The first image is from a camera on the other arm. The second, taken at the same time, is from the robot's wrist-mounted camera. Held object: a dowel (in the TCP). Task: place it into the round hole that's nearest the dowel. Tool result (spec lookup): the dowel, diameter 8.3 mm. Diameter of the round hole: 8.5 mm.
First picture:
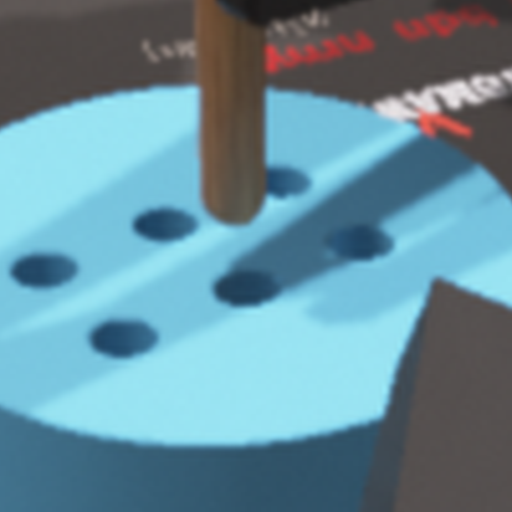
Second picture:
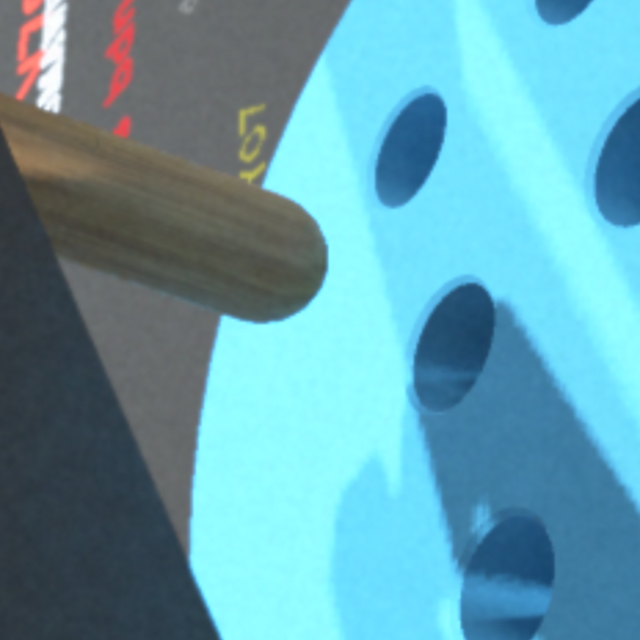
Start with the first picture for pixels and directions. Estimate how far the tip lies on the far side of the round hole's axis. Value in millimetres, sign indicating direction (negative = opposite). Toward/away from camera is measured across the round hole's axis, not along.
-0.3
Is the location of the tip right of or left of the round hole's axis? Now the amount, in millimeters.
1.2 mm left
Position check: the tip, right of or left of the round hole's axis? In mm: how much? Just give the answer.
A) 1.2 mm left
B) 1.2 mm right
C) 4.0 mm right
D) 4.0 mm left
A
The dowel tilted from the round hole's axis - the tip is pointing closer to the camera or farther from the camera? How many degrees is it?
1° closer
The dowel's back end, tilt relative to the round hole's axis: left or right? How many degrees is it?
1° right
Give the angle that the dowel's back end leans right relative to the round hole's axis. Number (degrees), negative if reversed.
1
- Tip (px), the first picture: [233, 222]
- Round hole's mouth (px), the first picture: [246, 286]
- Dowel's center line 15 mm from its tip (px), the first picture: [232, 112]
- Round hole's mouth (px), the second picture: [447, 344]
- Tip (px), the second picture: [316, 277]
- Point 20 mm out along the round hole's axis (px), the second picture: [167, 240]
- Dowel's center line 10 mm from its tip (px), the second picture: [175, 227]
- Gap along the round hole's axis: 9.6 mm
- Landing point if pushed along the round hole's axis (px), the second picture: [448, 326]
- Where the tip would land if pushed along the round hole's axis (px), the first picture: [236, 288]
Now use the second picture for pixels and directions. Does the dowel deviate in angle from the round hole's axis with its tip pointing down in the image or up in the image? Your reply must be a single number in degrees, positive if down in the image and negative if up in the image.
-1
